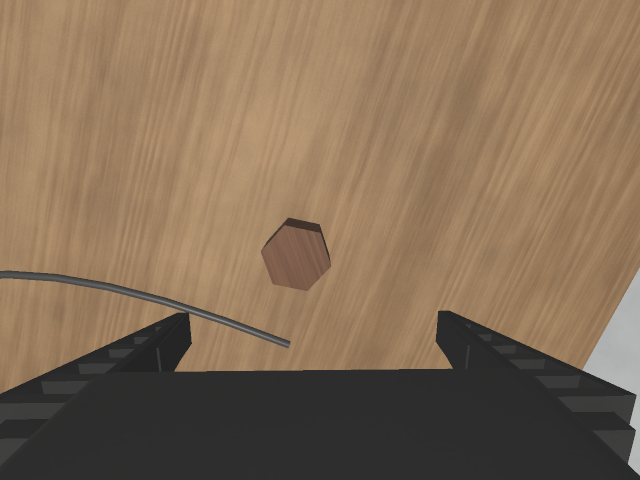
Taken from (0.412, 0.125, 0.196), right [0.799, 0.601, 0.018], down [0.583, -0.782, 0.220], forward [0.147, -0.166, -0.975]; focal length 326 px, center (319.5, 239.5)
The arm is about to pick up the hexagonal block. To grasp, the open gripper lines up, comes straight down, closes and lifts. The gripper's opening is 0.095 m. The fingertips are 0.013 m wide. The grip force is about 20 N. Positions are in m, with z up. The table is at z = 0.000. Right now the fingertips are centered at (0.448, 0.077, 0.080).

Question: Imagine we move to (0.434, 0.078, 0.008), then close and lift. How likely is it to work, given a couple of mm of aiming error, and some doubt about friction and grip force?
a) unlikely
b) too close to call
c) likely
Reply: c
